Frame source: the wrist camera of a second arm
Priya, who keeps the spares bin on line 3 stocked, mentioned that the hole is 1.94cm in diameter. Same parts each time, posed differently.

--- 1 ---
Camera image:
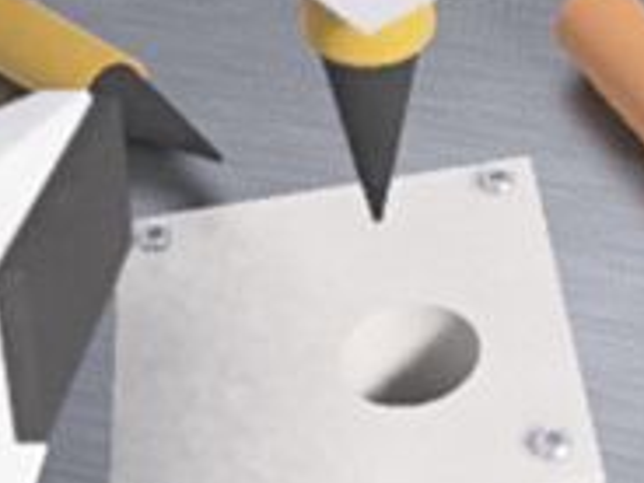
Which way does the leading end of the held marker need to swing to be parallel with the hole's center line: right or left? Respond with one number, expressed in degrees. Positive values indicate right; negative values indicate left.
6
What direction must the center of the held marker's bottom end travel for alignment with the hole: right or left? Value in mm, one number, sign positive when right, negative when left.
0.7
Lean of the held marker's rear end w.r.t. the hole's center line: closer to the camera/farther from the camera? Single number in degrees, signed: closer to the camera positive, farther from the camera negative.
2
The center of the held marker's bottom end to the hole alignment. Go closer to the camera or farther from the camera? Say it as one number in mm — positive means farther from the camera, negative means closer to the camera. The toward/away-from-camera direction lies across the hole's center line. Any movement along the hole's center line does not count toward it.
-2.9

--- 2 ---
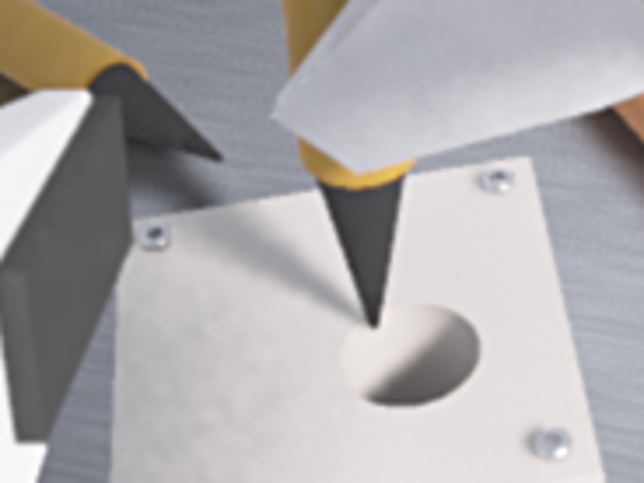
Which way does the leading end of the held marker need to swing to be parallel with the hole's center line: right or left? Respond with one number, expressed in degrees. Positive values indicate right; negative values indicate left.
5
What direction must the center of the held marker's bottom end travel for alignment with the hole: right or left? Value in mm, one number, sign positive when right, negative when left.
4.0
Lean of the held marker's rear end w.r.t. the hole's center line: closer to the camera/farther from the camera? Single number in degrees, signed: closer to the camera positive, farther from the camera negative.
-1
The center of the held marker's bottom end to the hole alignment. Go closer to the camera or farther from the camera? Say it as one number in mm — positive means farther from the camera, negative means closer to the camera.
-6.2

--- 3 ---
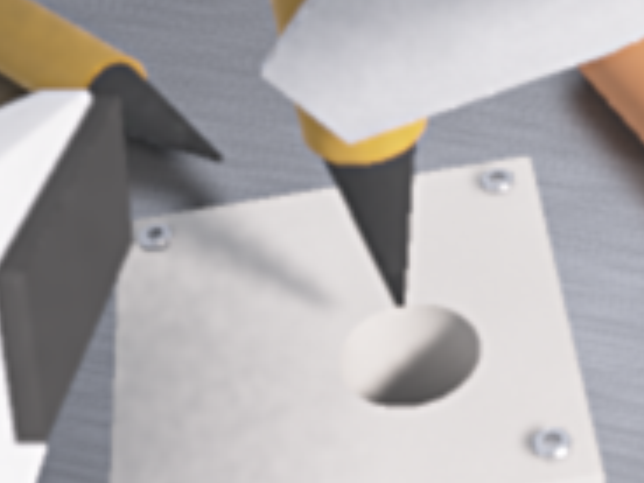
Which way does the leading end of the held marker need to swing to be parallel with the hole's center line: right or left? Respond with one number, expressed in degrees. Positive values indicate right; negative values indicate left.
0
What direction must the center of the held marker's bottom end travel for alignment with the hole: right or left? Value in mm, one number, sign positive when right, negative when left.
0.0
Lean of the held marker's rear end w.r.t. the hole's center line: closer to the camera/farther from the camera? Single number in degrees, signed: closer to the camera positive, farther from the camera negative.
0
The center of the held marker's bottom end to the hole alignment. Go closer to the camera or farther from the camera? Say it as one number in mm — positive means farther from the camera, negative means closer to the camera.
0.0

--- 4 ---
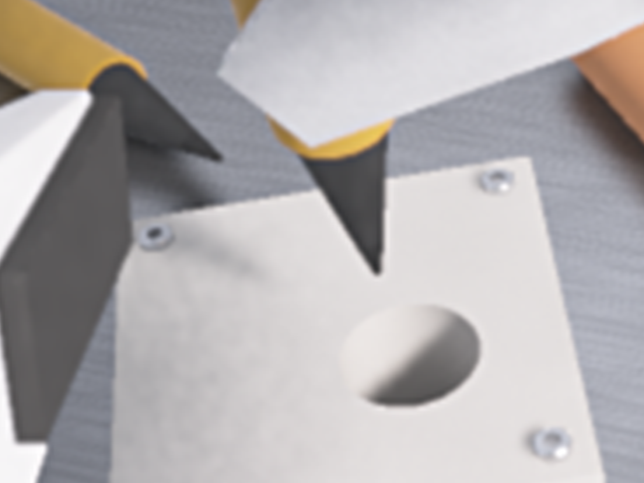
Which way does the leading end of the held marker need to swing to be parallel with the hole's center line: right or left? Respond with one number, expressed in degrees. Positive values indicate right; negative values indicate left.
-2
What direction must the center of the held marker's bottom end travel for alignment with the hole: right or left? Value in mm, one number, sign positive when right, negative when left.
2.0
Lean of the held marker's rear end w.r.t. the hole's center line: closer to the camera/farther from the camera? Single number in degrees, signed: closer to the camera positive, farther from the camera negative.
8
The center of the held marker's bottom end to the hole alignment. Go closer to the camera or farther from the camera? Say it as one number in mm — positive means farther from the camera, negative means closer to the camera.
-0.7

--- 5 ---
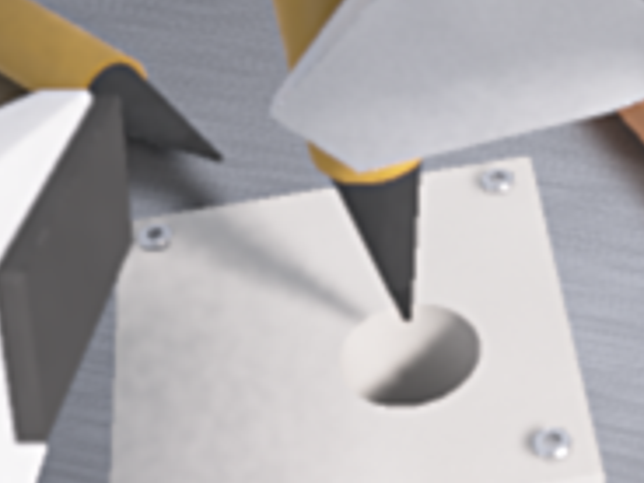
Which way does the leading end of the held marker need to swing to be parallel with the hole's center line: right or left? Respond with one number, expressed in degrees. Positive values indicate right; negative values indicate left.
0
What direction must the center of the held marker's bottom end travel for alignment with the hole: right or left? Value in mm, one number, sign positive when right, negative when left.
-0.5
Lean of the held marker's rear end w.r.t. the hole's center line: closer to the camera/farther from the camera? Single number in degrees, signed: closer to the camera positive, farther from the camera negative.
0
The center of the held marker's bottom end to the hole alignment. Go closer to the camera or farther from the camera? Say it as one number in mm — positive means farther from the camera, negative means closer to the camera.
-0.6
